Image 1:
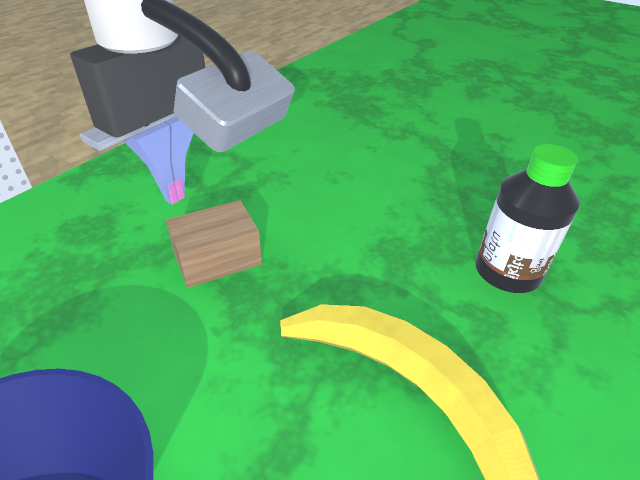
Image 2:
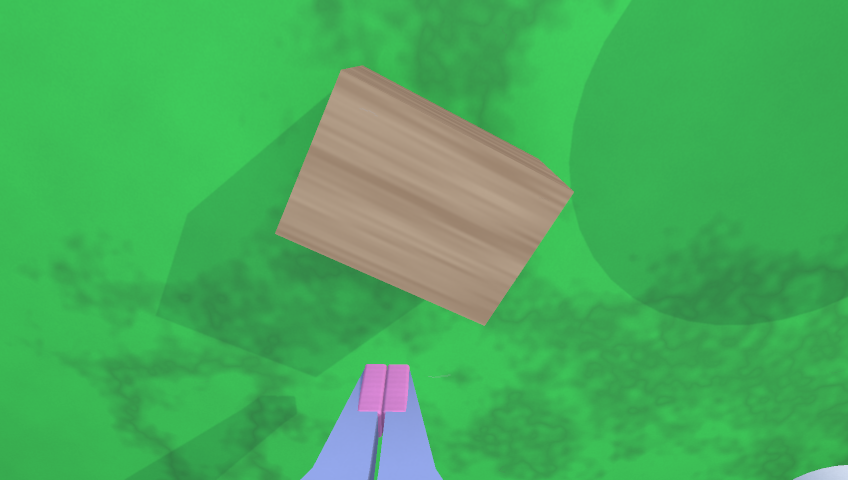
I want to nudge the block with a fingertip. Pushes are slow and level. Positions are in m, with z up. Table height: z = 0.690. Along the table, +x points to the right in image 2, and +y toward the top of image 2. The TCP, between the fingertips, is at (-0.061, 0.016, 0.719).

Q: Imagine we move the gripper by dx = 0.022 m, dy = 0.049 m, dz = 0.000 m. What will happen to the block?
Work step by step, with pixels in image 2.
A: The push goes from (387, 376) to (463, 235).
In image 2, it goes mostly up.
The center of mass is at (421, 192). Projected to the push's height, it's at (421, 203).
The push's line passes right of the center of mass.
Pushing up, right of the center of mass, turns it counterclockwise.
Answer: It slides, and turns counterclockwise by about 30° (seen from above).
